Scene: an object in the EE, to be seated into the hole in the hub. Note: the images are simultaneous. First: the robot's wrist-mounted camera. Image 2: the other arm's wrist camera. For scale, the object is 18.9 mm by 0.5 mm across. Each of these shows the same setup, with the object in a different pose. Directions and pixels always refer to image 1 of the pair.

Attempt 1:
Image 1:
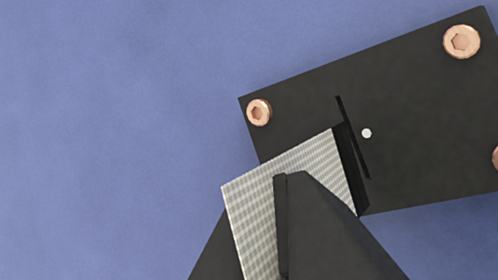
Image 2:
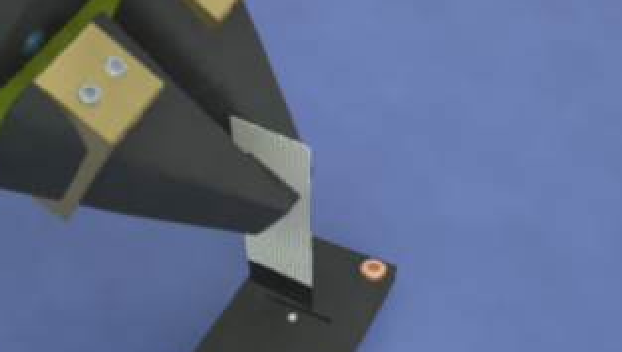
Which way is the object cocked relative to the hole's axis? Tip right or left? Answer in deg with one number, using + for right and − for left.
-5
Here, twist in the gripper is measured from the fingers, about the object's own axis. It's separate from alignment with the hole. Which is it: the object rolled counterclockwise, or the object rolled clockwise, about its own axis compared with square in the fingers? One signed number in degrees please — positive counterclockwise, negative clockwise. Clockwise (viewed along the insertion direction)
-4
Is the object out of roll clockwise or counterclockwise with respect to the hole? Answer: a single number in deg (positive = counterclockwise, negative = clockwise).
-4
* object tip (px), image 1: (356, 162)
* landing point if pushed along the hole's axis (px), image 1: (359, 160)

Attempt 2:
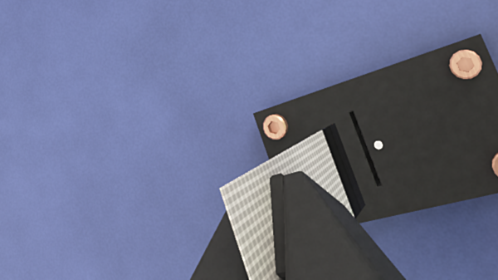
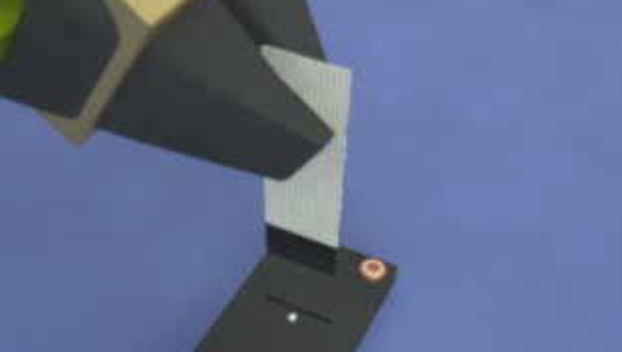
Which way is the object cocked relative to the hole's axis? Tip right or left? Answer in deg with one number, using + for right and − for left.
0
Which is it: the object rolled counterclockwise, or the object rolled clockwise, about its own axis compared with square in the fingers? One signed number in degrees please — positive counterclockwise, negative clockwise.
0
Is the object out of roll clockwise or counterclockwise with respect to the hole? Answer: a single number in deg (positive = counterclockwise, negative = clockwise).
0
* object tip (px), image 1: (348, 163)
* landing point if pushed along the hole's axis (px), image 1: (364, 148)

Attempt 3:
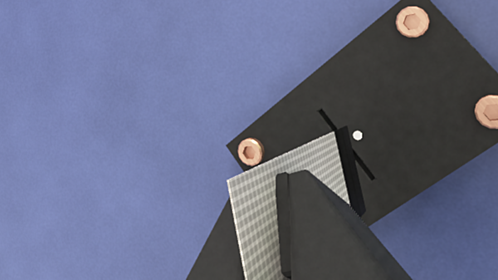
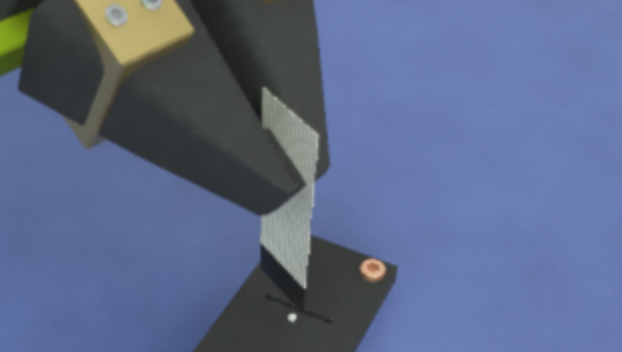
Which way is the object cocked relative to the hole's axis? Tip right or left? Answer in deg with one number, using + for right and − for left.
1
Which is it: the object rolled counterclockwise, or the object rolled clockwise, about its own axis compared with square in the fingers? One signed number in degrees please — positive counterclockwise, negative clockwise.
-8
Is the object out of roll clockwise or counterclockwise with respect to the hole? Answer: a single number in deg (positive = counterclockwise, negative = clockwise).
-27
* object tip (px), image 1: (355, 167)
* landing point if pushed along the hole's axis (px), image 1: (360, 163)

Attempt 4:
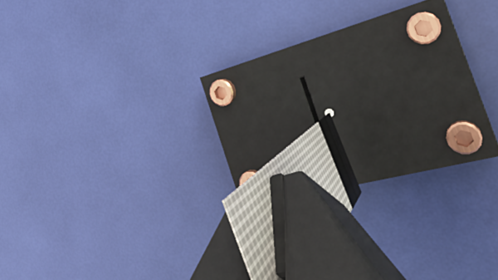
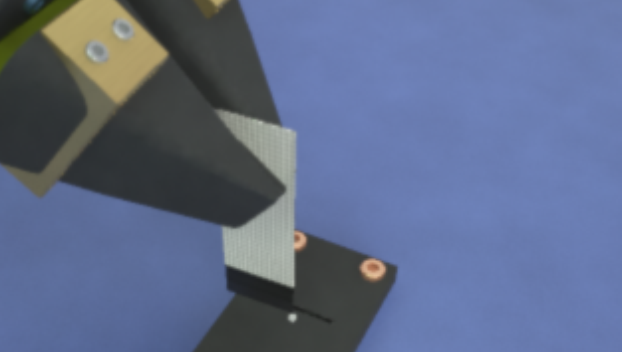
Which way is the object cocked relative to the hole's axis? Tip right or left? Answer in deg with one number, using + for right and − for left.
0
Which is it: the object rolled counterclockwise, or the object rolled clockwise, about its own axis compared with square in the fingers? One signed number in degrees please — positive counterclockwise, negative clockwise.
0
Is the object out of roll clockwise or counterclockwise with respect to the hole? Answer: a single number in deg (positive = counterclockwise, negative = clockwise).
3
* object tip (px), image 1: (344, 152)
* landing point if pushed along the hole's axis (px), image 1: (347, 148)
